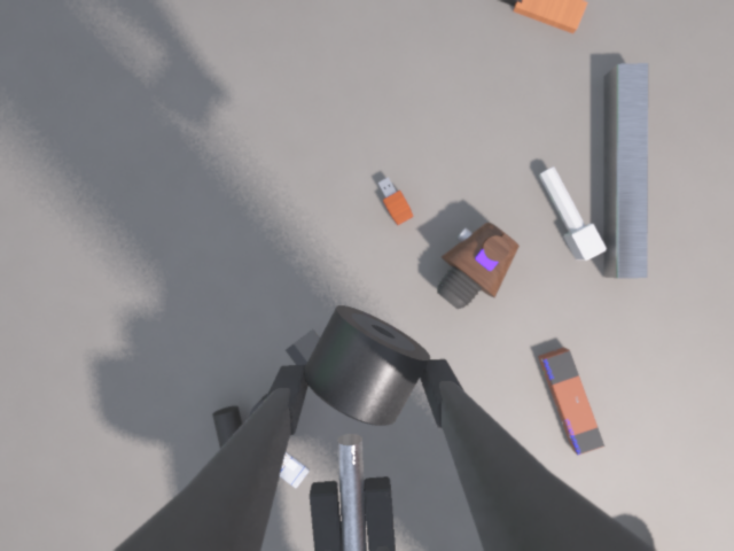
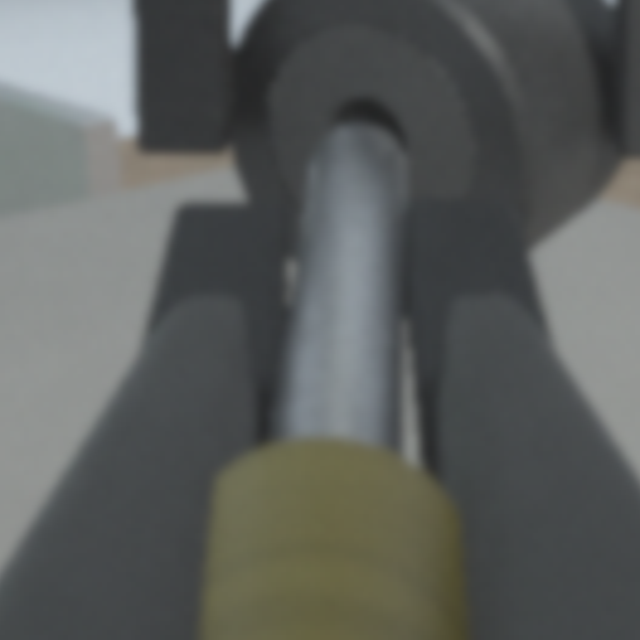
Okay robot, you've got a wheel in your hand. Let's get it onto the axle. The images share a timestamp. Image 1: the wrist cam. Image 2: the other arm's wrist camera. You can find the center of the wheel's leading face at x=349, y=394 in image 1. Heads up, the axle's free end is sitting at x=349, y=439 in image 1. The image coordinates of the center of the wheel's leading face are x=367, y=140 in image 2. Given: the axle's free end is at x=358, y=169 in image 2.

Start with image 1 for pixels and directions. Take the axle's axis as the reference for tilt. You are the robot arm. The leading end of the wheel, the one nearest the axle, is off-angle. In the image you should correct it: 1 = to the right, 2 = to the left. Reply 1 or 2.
1
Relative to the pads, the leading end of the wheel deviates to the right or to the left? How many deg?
left, 30 degrees
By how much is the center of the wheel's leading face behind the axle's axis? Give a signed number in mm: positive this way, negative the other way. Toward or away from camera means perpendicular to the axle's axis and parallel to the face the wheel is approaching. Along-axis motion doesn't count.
1.7
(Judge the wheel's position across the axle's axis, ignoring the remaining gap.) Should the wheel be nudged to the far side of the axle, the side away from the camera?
No
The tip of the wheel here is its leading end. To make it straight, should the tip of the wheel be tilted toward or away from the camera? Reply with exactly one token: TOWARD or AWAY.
TOWARD
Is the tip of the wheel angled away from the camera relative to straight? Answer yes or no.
yes
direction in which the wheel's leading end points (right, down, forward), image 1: [-0.46, 0.88, 0.11]
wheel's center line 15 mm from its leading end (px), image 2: x=454, y=92
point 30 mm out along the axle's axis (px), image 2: x=367, y=61
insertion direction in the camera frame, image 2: [-0.04, 0.14, -0.99]
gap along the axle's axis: 12.5 mm
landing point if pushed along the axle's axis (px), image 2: x=363, y=191
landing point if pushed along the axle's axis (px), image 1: x=351, y=436
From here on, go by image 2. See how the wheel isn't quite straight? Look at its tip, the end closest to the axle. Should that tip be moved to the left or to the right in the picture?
Right
